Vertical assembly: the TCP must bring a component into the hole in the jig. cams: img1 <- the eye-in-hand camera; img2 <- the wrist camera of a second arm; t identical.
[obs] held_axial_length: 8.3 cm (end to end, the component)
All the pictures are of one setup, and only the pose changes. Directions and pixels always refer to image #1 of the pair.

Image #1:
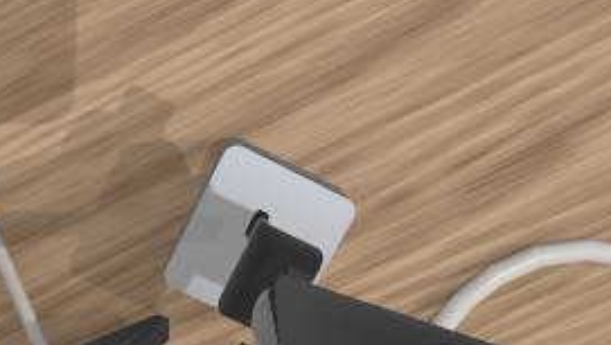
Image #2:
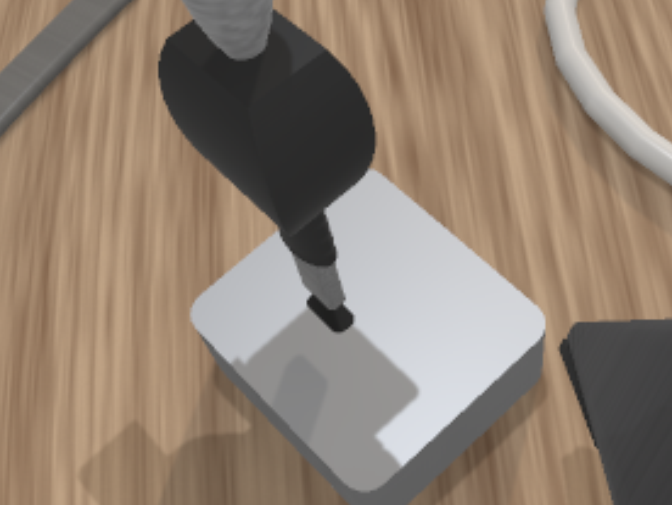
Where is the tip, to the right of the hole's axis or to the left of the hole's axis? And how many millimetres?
0.0 mm

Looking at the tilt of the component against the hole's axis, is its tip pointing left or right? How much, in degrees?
0.0°

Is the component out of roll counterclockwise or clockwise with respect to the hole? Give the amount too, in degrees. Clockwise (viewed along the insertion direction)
0.0°

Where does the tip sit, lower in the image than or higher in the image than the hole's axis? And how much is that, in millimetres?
0.0 mm

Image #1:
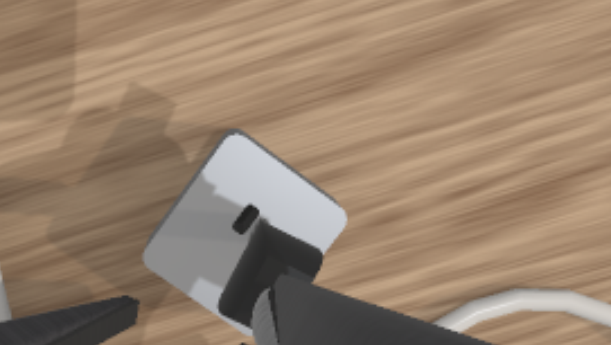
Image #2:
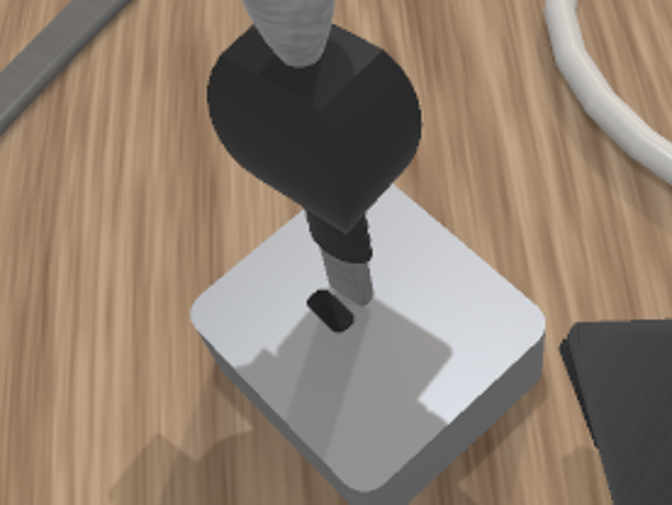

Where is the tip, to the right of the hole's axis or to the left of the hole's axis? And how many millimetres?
3.3 mm right

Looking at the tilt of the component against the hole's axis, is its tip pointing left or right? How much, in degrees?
0.2° left

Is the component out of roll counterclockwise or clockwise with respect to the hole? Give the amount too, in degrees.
9.6° counterclockwise

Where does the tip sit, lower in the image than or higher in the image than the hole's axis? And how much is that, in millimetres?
2.8 mm lower
